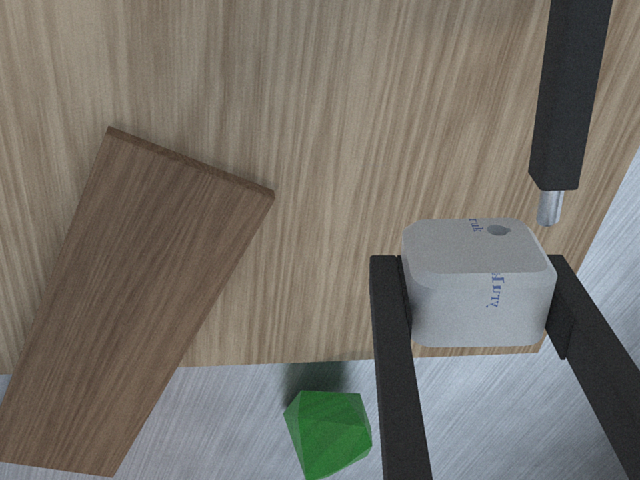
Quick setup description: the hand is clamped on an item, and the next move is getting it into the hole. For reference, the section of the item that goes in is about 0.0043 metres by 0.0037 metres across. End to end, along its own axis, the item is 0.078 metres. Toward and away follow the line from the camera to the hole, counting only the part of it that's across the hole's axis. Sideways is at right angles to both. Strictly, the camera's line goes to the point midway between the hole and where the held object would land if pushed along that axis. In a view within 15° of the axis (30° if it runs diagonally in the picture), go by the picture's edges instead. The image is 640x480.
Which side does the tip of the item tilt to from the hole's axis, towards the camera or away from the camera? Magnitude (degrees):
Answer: 1 degree towards
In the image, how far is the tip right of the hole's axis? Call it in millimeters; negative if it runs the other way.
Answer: +8.6
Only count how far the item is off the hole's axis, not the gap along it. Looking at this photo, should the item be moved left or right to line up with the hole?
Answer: It should be moved left.
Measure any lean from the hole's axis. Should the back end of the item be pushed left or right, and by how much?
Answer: Right, 3°
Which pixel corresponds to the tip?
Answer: [545, 222]
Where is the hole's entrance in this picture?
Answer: [497, 230]
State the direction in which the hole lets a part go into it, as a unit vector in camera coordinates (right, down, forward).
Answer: [0.02, 0.84, 0.55]
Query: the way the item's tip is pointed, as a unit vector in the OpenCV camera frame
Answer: [0.06, 0.85, 0.52]
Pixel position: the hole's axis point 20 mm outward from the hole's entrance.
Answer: [513, 136]
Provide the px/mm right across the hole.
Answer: 5.2
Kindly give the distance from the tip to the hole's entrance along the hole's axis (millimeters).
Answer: 1.7
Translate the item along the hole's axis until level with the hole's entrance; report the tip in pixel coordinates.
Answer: [543, 230]
